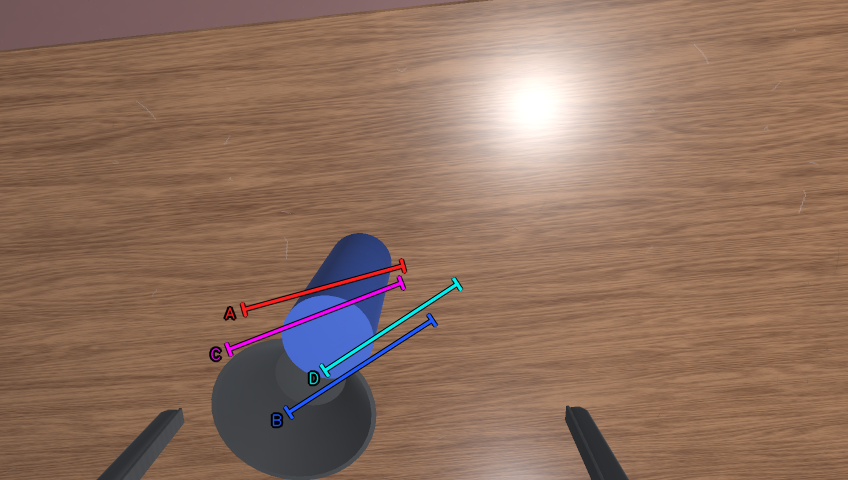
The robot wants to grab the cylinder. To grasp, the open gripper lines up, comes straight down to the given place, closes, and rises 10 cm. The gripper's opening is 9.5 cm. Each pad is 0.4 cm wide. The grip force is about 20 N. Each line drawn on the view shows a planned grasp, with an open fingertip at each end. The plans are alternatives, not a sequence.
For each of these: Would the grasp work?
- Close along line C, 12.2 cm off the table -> No
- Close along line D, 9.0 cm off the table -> No
